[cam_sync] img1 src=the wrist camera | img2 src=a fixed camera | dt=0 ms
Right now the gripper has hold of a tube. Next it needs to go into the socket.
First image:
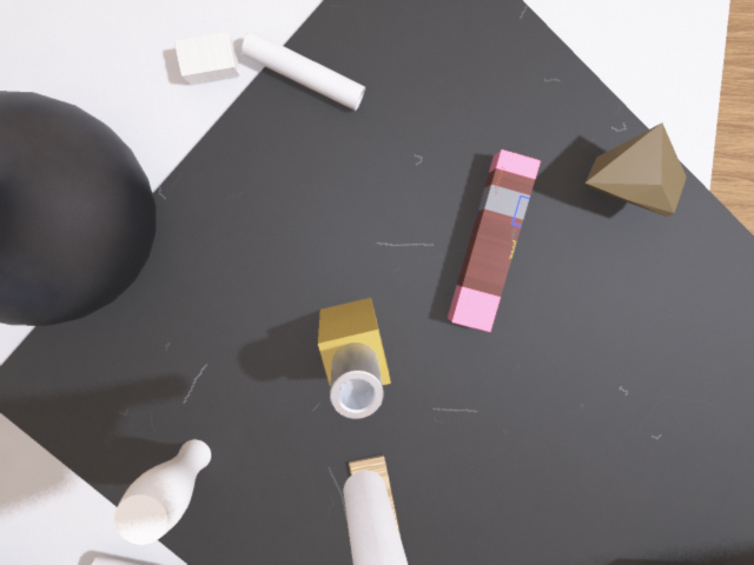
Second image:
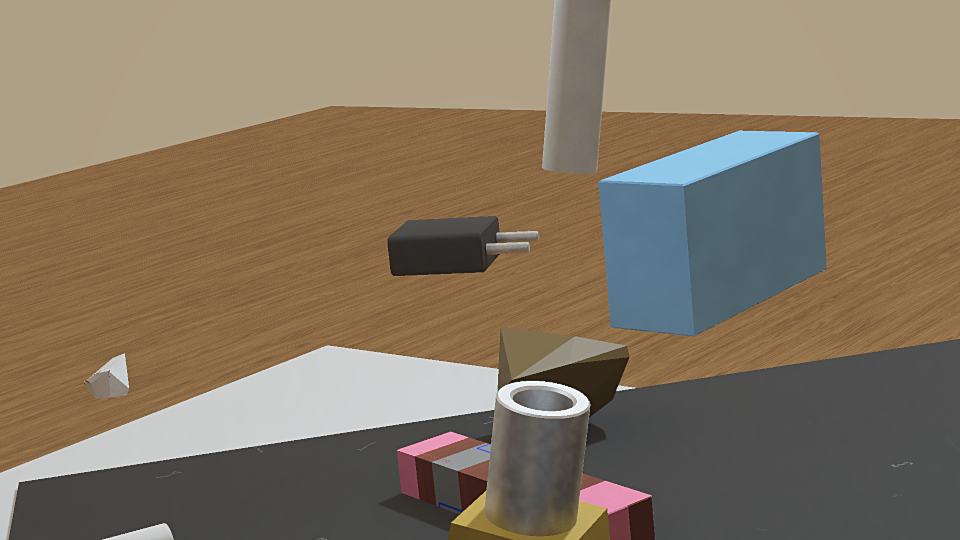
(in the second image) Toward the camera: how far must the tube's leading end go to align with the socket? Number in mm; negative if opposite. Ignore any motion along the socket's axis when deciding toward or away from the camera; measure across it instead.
0.5
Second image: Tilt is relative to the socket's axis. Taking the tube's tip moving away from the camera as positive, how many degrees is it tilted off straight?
-6.9°
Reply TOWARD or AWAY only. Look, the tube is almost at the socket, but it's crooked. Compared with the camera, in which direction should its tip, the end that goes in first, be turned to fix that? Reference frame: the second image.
AWAY
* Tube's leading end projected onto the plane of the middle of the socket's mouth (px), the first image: (358, 395)
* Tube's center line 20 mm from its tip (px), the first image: (376, 548)
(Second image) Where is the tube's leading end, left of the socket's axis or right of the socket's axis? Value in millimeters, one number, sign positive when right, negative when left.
0.2
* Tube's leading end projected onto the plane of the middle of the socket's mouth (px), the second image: (544, 397)
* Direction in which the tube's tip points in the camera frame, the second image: [-0.07, 0.98, 0.19]
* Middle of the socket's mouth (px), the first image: (356, 395)
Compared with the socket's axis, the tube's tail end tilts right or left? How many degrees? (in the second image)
Left, 1.8°
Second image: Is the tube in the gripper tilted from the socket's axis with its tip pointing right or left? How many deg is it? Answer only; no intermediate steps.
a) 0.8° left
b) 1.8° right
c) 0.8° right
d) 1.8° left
b
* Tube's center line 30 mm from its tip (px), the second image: (581, 11)
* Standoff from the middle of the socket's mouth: 46.9 mm
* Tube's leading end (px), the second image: (569, 169)
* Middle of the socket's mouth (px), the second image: (543, 398)
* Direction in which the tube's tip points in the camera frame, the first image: [-0.16, -0.19, 0.97]
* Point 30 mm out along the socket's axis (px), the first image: (360, 448)
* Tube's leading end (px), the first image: (364, 489)
